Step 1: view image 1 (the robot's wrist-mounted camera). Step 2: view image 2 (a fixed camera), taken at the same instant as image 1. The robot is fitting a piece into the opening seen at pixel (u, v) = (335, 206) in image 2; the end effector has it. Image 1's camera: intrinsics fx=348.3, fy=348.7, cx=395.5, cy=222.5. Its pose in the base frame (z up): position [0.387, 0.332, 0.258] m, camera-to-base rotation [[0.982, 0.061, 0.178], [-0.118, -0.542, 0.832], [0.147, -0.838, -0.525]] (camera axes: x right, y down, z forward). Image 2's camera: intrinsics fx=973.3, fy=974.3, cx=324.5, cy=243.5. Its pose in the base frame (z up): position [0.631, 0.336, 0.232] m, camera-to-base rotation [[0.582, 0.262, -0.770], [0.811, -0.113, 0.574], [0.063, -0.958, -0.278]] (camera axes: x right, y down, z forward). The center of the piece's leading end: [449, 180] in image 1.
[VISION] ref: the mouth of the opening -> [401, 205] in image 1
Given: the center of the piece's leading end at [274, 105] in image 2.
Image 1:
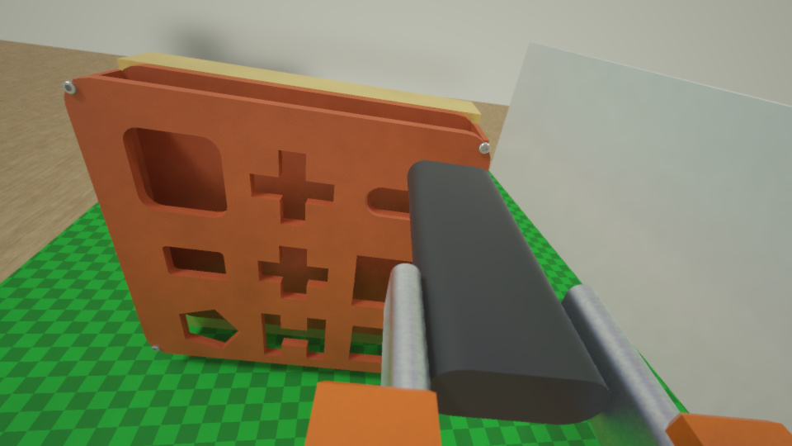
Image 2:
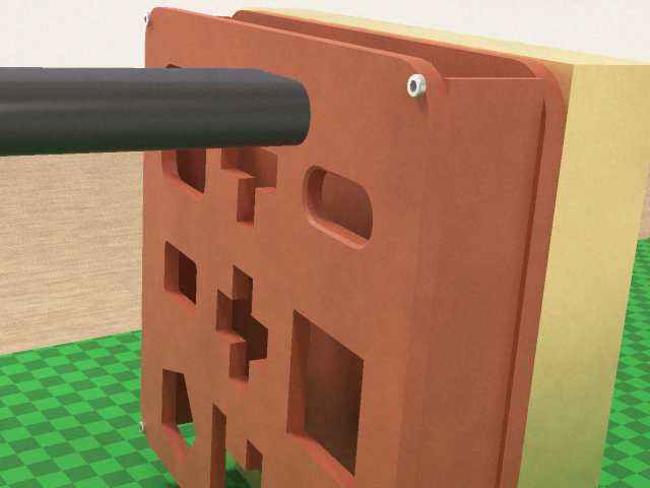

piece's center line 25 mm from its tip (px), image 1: [458, 208]
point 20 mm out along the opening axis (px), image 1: [402, 224]
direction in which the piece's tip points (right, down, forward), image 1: [0.00, -0.53, 0.85]
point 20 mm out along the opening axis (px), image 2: [270, 210]
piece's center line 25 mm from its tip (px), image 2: [176, 107]
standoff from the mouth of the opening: 28.0 mm
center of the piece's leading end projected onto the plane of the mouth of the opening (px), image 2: [373, 104]
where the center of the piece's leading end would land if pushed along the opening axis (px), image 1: [442, 156]
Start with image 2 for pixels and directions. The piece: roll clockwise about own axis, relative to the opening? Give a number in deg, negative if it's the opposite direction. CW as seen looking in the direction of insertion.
0
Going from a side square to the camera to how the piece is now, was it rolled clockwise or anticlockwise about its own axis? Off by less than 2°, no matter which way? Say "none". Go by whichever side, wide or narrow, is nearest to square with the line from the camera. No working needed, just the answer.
clockwise
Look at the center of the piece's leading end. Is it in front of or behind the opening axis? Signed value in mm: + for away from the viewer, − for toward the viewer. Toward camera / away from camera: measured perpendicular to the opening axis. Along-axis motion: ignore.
-22.2
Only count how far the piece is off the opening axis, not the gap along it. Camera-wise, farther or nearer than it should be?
Nearer
